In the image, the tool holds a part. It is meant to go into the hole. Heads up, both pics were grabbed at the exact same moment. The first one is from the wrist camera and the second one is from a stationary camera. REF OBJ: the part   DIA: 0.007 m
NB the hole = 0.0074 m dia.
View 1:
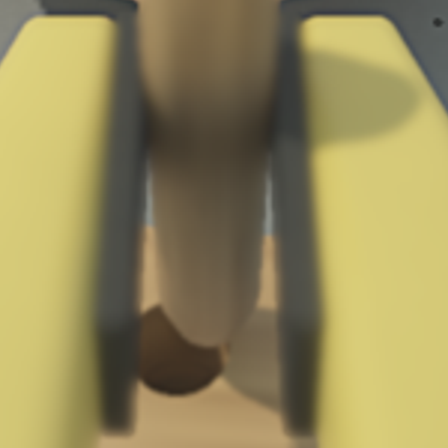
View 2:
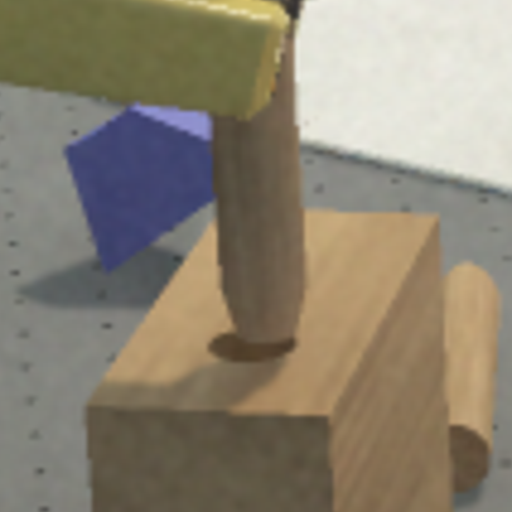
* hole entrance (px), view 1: [177, 347]
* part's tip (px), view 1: [209, 313]
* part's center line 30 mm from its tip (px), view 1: [209, 66]
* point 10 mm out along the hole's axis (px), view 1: [174, 282]
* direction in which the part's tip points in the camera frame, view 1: [0.00, 0.61, 0.79]
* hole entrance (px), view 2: [252, 344]
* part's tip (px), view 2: [266, 331]
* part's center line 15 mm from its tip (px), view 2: [255, 156]
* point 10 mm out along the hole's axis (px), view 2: [245, 229]
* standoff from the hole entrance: 2.1 mm
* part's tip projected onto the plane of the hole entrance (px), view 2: [268, 355]
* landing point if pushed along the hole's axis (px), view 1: [209, 326]
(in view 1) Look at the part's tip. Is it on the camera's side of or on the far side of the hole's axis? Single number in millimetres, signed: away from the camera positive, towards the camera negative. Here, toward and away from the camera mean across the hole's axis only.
1.5
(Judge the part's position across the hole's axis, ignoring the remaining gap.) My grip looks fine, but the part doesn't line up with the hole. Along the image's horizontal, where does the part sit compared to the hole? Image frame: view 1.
To the right of it.
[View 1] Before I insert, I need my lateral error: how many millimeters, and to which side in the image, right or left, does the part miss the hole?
2.3 mm, right
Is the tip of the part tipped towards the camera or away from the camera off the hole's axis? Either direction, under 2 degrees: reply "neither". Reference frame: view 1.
neither
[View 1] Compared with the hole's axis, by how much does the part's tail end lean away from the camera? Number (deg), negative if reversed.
0
